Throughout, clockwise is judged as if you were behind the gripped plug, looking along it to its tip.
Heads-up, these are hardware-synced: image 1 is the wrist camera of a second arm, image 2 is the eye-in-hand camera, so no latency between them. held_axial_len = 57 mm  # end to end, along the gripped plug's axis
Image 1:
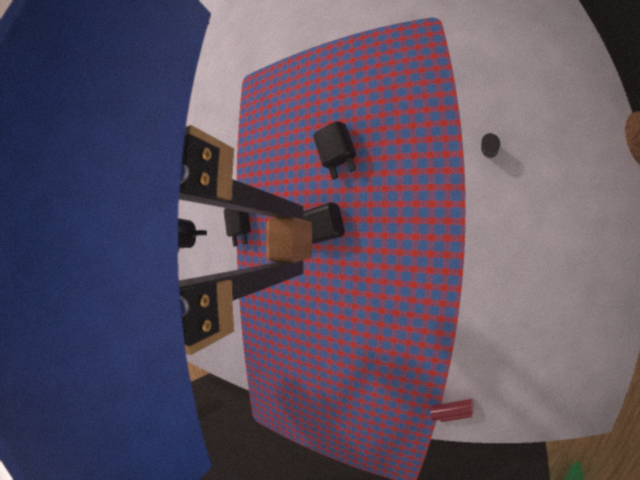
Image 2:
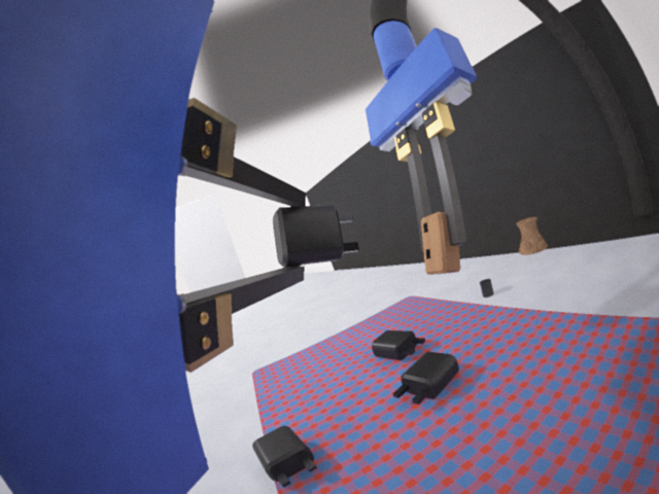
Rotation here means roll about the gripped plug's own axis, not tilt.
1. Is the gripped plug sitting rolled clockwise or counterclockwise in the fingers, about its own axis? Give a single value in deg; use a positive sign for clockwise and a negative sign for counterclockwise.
-15.4

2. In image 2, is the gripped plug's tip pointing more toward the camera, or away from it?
away
